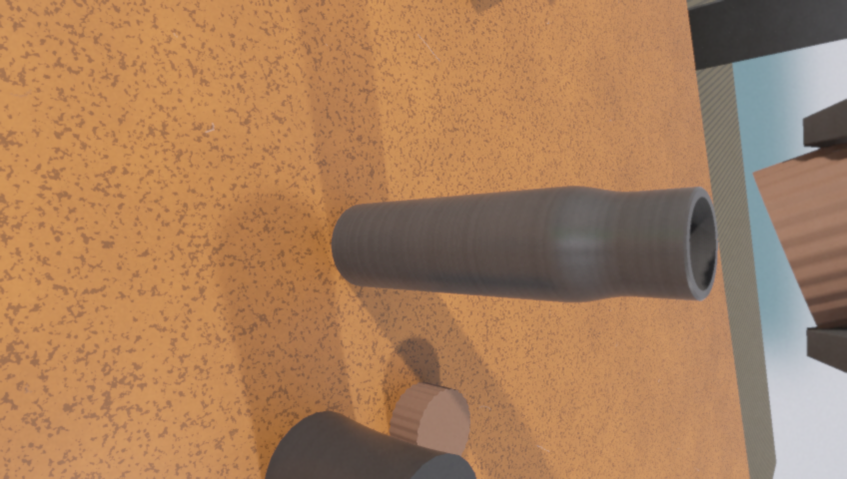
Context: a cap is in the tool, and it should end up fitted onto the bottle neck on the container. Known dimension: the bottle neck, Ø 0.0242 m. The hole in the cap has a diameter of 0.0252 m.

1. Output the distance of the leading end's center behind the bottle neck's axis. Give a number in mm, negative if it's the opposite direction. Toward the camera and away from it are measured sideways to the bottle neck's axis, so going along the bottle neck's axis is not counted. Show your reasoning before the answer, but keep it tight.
Leading end at [785, 249], bottle neck at [703, 243]
Gap along the axis ≈ 14.9 mm
Pushed straight on, it lands at [696, 249]
Its miss has a component of 6.8 px toward the viewer
Scale that way ≈ 1.38 px/mm
Offset = 6.8 / 1.38 = 4.9 mm
So: -4.9
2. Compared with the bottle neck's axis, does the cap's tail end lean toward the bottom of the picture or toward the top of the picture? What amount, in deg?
up, 19°
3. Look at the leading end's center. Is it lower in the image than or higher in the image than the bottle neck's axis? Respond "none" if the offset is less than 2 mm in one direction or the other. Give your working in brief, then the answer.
Leading end at [785, 249], bottle neck at [703, 243]
Gap along the axis ≈ 14.9 mm
Pushed straight on, it lands at [696, 249]
Its miss has a component of 5.7 px toward the bottom of the picture
Scale that way ≈ 4.81 px/mm
Offset = 5.7 / 4.81 = 1.2 mm
So: none
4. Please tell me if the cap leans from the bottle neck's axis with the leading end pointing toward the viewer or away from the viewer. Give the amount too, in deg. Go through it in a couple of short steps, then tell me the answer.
If it were straight, the cap would be seen about 82° from end-on
It's seen about 89° from end-on
Its tail end leans 89 - 82 = 7° away from the viewer, so its leading end points toward the viewer
So: toward, 7°
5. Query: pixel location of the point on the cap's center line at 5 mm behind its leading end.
[817, 240]
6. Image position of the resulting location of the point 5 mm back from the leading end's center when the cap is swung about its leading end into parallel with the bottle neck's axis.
[818, 249]
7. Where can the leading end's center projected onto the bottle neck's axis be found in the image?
[789, 243]
